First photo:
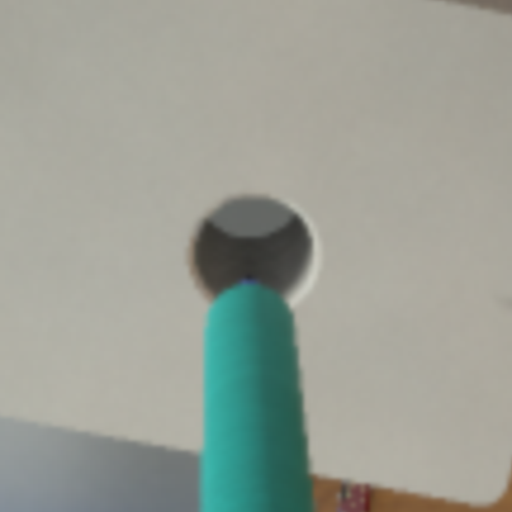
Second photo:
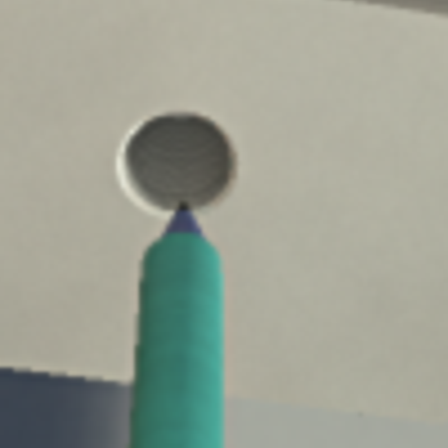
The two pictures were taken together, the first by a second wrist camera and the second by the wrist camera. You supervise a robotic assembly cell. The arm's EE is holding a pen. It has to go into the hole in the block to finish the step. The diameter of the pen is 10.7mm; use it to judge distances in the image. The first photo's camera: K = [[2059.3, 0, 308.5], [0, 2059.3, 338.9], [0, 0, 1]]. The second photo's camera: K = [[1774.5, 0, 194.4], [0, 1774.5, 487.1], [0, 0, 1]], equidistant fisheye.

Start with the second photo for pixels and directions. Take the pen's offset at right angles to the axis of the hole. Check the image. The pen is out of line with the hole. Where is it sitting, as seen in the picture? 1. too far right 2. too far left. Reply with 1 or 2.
1
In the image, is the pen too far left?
No
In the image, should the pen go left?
Yes
